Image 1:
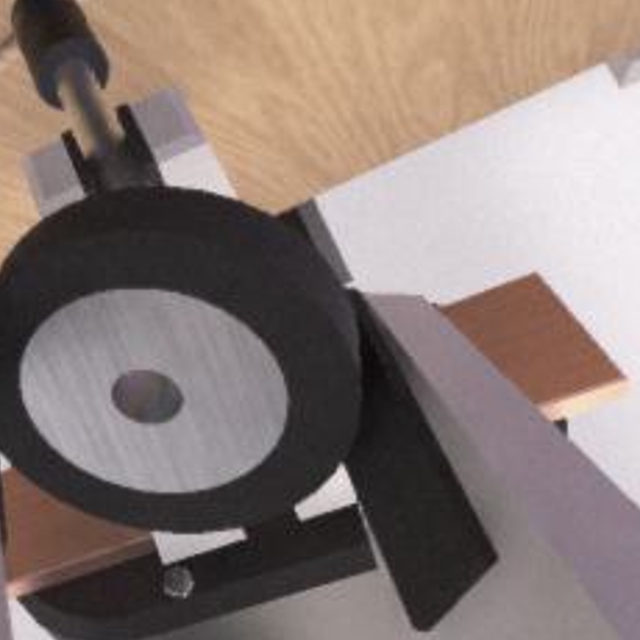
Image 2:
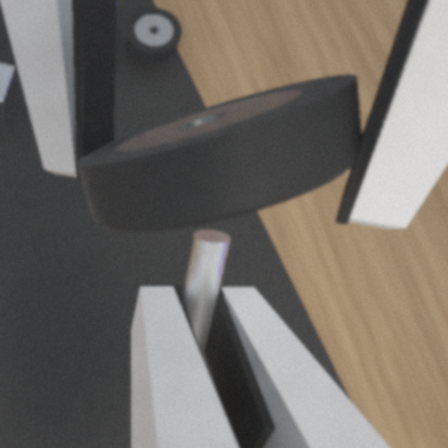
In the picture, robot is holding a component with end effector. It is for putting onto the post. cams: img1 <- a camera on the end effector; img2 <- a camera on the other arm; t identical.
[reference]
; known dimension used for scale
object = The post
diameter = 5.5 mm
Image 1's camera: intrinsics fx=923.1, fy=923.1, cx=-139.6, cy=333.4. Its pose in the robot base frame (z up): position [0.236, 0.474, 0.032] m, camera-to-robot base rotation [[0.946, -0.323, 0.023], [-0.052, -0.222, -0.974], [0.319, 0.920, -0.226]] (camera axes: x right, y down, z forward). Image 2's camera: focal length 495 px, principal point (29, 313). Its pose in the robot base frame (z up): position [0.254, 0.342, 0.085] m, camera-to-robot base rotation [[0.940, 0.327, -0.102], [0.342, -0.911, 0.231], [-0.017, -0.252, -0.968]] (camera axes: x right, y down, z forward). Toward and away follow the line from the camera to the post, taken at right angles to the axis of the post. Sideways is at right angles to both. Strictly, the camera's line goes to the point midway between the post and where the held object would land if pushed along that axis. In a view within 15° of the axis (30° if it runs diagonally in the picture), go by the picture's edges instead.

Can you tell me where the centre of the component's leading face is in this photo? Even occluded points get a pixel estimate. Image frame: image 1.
(159, 340)

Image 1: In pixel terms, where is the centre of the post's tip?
(148, 240)

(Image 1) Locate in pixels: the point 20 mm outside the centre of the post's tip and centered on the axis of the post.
(203, 357)

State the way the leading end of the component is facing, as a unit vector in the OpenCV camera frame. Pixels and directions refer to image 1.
[0.37, -0.57, 0.74]

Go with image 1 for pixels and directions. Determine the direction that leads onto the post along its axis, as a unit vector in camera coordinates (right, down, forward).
[0.02, -0.59, 0.81]

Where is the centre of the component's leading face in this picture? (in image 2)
(214, 187)

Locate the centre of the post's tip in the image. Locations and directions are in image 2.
(211, 236)

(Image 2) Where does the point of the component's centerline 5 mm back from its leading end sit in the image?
(208, 151)

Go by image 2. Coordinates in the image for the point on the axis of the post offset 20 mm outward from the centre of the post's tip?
(239, 100)

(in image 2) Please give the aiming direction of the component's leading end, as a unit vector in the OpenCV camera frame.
[0.32, 0.88, 0.35]

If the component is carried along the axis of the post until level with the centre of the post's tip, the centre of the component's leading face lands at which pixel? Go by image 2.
(202, 249)

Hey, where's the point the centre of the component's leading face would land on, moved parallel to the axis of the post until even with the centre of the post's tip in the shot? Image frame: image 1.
(138, 289)

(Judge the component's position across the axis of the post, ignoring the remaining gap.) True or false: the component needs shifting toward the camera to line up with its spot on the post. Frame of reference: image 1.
True

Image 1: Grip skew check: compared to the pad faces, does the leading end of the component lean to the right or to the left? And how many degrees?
right, 21°

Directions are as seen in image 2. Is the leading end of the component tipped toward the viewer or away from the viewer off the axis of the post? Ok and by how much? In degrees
toward, 2°

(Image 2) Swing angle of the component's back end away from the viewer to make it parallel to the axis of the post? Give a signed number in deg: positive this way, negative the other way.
-2
